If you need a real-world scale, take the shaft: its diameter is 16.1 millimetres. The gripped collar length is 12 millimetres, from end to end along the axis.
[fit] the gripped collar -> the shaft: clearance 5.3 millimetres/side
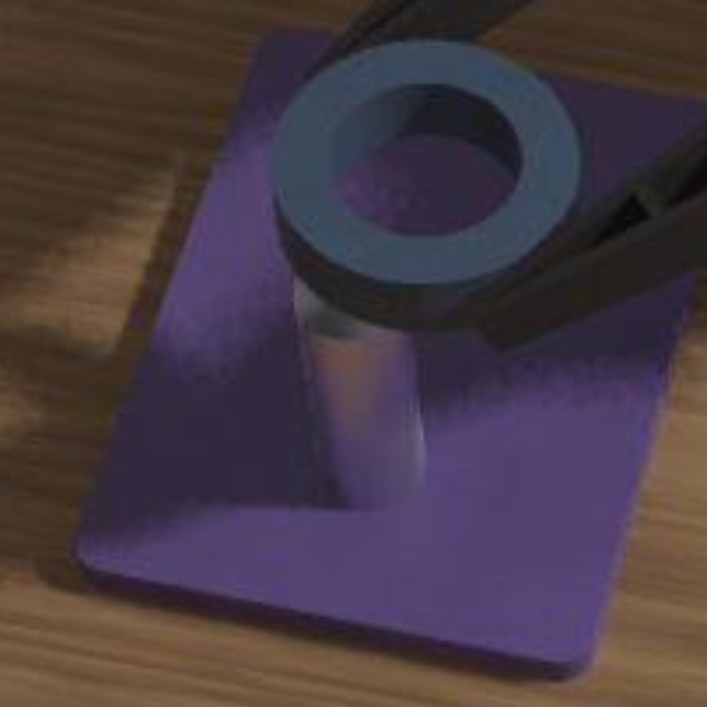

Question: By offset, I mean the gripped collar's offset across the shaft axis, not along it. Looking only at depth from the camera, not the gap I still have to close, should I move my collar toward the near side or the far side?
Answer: Toward the near side.
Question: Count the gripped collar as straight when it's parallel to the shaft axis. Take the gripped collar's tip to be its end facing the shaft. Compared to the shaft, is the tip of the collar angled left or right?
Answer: Left.
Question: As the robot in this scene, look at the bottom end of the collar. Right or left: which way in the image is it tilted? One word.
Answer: left
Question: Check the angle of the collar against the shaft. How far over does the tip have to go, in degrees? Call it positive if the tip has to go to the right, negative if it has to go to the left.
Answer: +2°
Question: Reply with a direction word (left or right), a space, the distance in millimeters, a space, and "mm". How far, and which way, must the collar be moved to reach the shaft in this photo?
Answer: left 12.0 mm
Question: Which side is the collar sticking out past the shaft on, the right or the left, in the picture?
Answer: right
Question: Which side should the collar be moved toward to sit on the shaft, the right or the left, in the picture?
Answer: left
